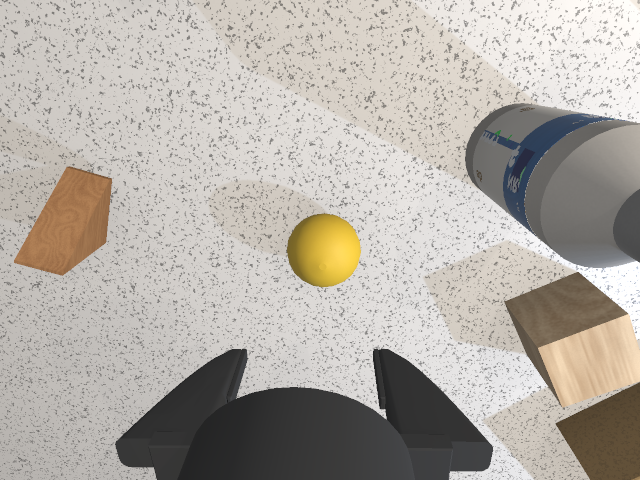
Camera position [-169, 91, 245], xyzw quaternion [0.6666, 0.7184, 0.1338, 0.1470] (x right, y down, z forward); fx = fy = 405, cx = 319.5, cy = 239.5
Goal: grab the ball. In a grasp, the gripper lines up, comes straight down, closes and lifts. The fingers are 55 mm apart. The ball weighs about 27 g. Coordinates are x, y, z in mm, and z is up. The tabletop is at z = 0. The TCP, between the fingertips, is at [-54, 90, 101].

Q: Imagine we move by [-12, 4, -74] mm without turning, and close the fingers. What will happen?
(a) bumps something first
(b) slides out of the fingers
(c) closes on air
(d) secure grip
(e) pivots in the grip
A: d

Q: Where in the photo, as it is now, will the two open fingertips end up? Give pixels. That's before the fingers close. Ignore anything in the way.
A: [278, 257] and [371, 257]

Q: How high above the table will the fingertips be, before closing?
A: 27 mm

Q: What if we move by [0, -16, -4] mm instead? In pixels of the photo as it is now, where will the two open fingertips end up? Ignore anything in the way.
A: [212, 345] and [335, 345]

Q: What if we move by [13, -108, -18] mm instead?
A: [38, 334] and [147, 334]

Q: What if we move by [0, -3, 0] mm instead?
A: [240, 352] and [365, 353]

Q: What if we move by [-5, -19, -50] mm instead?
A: [232, 284] and [332, 284]
